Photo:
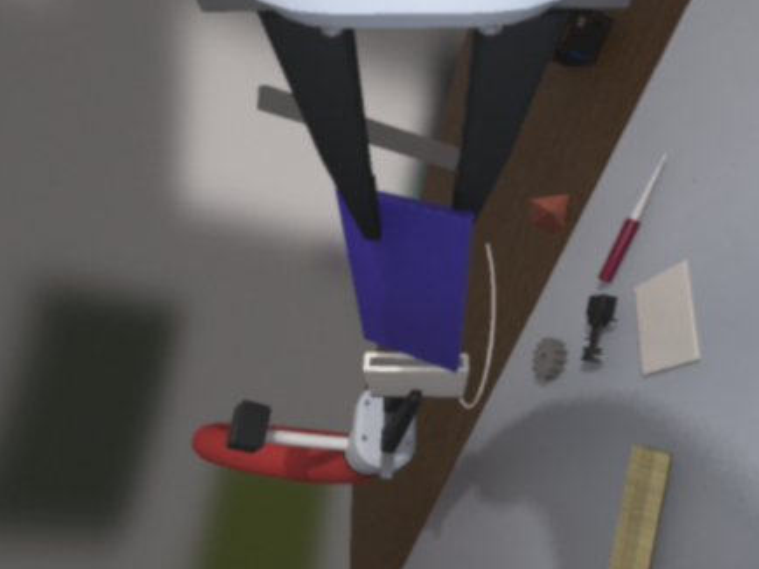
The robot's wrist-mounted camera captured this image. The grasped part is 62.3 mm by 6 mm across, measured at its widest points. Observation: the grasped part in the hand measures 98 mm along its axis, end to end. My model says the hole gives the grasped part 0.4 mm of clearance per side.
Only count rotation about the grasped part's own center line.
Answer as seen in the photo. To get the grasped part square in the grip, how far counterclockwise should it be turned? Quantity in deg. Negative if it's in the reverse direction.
+25.9
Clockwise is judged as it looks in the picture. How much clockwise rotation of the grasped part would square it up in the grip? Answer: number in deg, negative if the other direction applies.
-25.9
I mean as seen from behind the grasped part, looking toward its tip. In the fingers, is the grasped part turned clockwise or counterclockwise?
Clockwise
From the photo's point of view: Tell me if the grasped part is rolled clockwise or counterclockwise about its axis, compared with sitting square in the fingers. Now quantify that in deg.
Clockwise, 25.9°
